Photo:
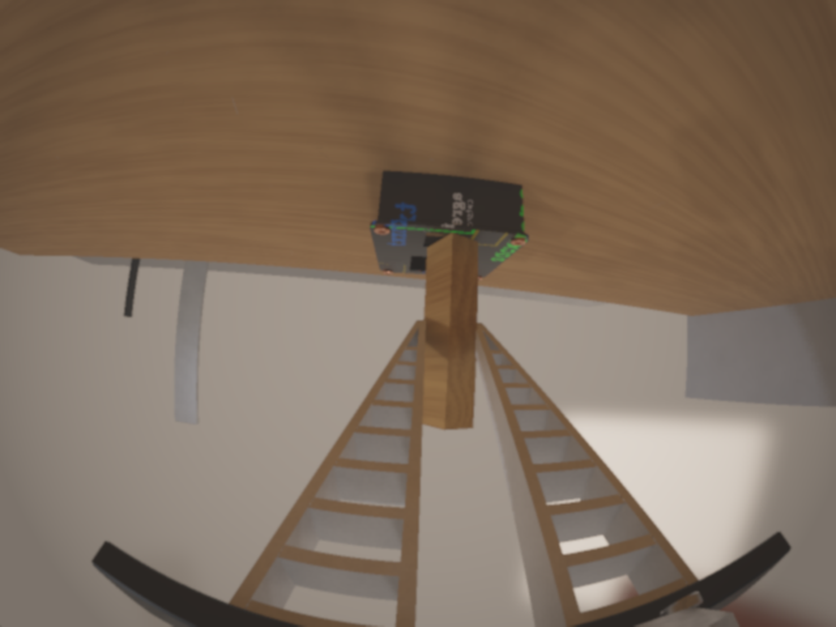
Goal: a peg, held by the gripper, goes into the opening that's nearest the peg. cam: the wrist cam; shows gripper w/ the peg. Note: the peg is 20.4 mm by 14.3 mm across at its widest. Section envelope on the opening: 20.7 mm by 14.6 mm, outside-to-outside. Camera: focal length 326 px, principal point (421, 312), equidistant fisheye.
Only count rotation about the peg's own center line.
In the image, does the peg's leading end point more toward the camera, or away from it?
away
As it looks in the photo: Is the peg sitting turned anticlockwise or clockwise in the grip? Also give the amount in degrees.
30° clockwise
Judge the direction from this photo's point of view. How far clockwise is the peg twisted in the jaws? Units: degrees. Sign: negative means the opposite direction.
30
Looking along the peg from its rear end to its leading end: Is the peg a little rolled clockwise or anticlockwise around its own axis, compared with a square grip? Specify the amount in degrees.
30° clockwise
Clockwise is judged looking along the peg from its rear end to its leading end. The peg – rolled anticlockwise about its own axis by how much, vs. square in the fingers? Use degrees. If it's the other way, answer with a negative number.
-30
